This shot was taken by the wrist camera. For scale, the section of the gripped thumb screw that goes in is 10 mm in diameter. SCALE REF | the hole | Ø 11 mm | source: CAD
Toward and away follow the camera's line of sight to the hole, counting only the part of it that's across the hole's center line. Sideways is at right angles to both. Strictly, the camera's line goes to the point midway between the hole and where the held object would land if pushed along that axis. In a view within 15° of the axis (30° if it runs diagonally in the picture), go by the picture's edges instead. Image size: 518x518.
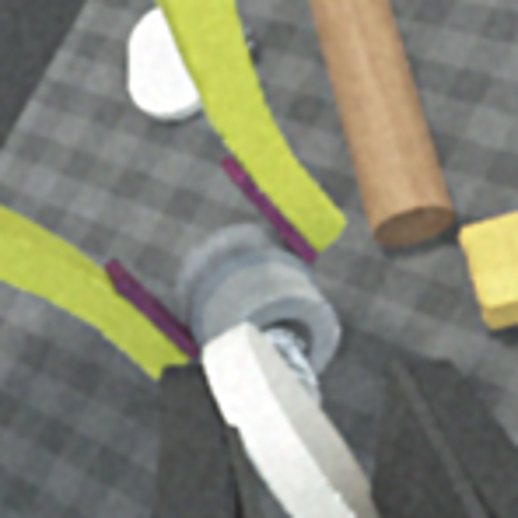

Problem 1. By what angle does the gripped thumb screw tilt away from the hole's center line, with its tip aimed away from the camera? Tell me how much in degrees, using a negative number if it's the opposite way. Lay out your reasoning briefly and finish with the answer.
Tip at (272, 355)
30 mm back along its center line: (311, 469)
If it were straight, that would be at (354, 477)
The difference has a component of 25.2 px closer to the camera
At about 5.27 px/mm, that's 25.2 / 5.27 = 4.8 mm
Its rear end leans asin(4.8 / 30) = 9° that way, so its tip points farther from the camera
=> 9
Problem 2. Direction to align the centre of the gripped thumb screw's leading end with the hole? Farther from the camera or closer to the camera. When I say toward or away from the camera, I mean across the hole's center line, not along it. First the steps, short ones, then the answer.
Tip at (272, 355), hole at (281, 347)
Gap along the axis ≈ 4.0 mm
Pushed straight in, it lands at (263, 342)
Its miss has a component of 14.3 px closer to the camera
Scale that way ≈ 4.81 px/mm
Offset = 14.3 / 4.81 = 3.0 mm
=> Farther
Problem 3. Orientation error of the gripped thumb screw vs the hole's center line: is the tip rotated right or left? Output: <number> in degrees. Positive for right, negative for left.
8
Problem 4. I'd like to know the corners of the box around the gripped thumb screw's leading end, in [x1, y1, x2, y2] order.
[242, 328, 303, 381]
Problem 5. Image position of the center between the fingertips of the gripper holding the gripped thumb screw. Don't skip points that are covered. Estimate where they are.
(298, 435)
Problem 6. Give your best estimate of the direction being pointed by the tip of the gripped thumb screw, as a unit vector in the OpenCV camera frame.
[0.03, -0.51, 0.86]
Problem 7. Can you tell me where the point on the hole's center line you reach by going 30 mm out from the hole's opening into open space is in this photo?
(362, 463)
